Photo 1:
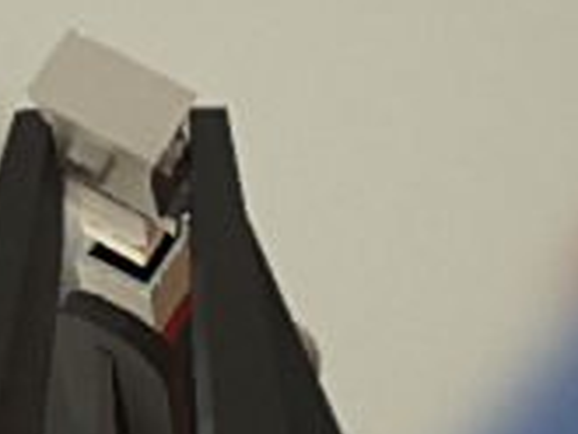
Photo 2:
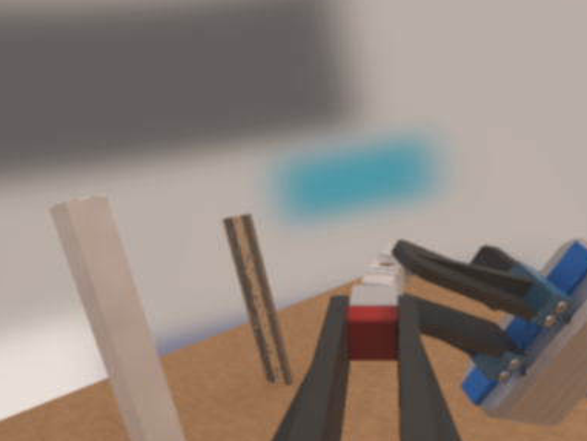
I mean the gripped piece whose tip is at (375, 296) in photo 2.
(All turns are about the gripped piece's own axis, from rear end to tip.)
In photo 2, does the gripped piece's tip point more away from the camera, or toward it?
toward
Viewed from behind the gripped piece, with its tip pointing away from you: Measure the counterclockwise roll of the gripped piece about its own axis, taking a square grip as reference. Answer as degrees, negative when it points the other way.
-31
